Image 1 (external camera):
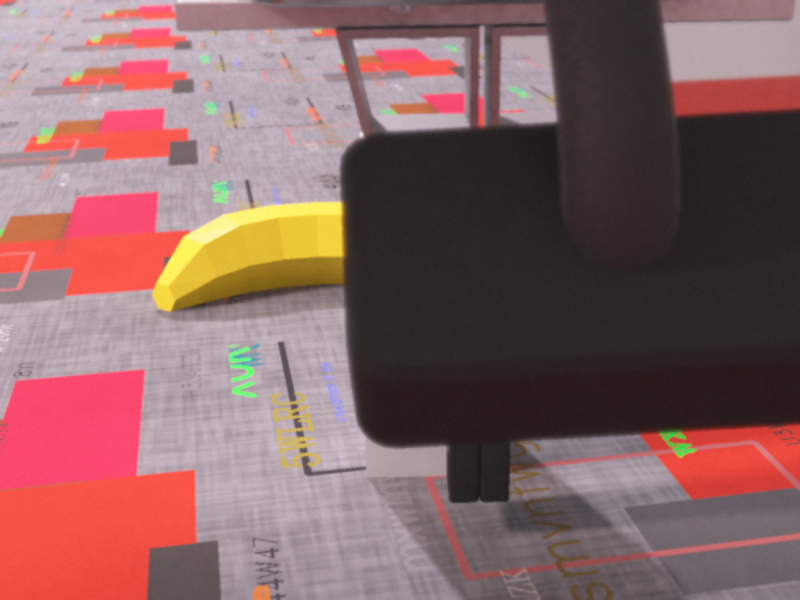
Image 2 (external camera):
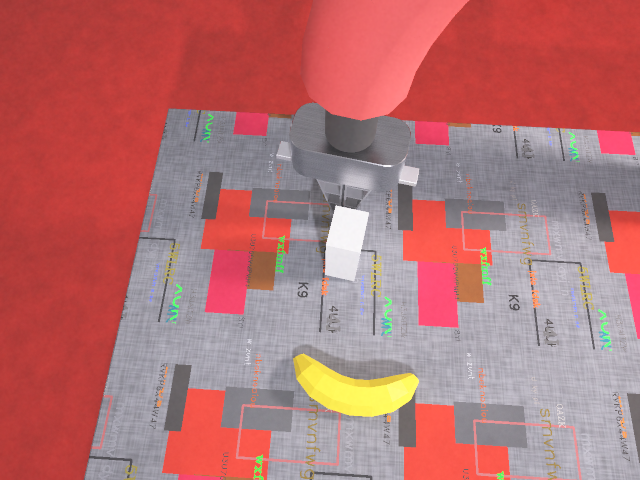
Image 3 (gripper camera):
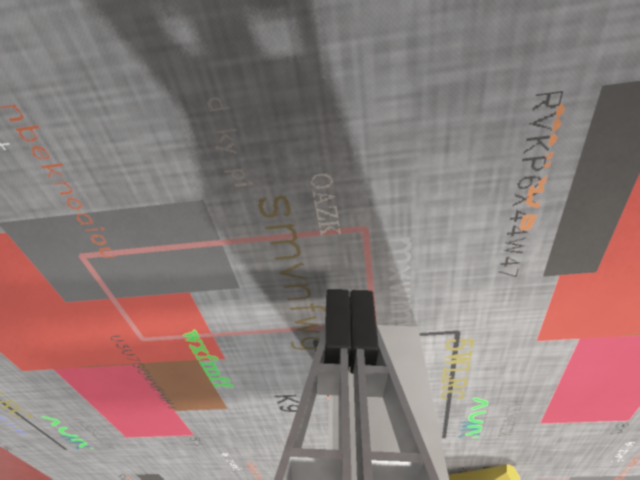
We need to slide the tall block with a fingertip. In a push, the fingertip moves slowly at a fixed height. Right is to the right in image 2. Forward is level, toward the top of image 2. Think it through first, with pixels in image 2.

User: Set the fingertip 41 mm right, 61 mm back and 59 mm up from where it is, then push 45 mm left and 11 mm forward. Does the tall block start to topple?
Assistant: Center of mass: (345, 245)
Path: (388, 251) to (340, 240)
The push is 68 mm up, and the edge of the base is 17 mm past the center of mass.
Tipping takes table friction over about 0.2, and most tables have more.
Answer: Yes.
